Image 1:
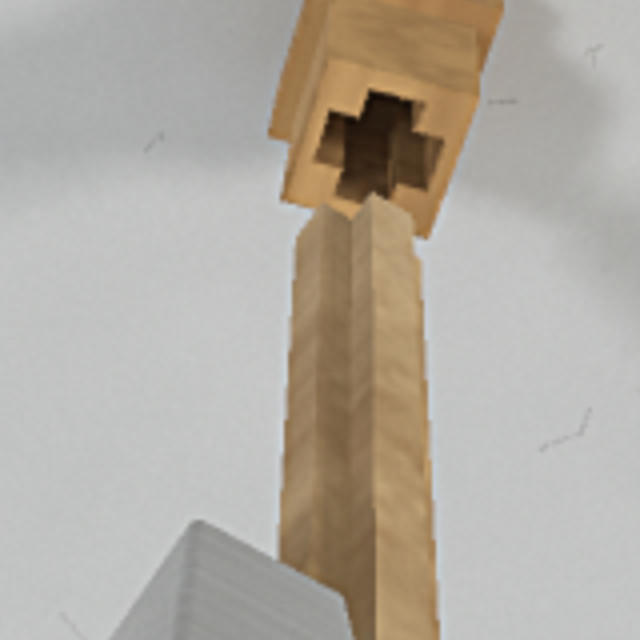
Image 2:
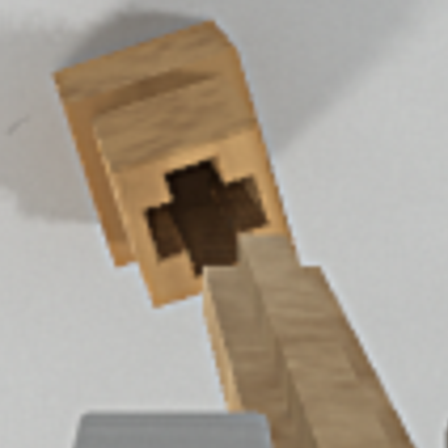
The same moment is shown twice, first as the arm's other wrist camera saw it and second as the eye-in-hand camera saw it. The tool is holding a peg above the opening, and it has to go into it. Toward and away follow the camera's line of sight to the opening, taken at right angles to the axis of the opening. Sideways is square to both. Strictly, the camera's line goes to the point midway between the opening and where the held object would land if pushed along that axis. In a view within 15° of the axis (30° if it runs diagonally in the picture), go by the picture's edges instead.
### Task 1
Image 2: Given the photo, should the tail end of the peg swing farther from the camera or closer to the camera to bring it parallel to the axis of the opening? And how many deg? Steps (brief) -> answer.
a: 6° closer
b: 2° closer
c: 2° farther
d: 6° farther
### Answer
Tip at [260, 288]
30 mm back along its center line: [301, 395]
If it were straight, that would be at [339, 427]
The difference has a component of 44.9 px closer to the camera
At about 14.83 px/mm, that's 44.9 / 14.83 = 3.0 mm
Its tail end leans asin(3.0 / 30) = 6° that way, so its tip points farther from the camera
Answer: d
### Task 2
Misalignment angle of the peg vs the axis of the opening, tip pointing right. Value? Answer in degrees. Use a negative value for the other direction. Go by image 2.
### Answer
2
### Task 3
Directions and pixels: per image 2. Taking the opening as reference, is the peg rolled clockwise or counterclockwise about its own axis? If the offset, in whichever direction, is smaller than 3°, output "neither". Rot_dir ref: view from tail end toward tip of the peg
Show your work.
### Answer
Across its tip, its midline runs from [203, 288] to [319, 288]
Matched to the opening, that would run from [205, 305] to [316, 272]
So it's rolled about 17° clockwise
Answer: clockwise
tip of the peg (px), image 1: [357, 246]
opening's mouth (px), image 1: [377, 151]
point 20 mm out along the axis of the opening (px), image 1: [372, 238]
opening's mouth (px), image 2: [206, 218]
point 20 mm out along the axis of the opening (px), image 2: [242, 284]
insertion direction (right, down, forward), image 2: [0.02, -0.30, 0.95]
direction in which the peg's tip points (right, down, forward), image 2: [0.11, -0.23, 0.97]
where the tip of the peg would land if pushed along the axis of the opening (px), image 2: [218, 214]
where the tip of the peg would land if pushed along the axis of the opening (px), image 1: [365, 148]
